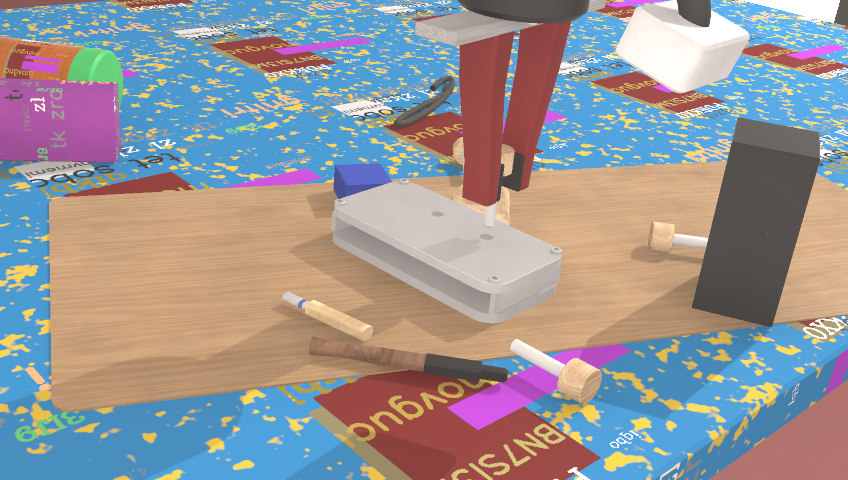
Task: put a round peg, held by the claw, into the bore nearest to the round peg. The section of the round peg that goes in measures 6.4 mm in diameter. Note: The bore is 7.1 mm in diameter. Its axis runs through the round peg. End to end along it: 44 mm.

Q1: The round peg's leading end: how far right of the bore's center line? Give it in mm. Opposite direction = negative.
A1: 0.3
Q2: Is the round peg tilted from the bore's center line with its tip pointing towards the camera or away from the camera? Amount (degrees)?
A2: 0°
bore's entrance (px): (486, 236)
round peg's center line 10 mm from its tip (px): (490, 208)
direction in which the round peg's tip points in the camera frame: [-0.09, 0.90, 0.44]
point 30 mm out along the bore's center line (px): (493, 185)
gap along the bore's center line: 6.9 mm
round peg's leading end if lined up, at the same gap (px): (487, 225)
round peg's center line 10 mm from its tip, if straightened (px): (490, 208)
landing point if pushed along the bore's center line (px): (486, 237)
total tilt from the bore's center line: 0°
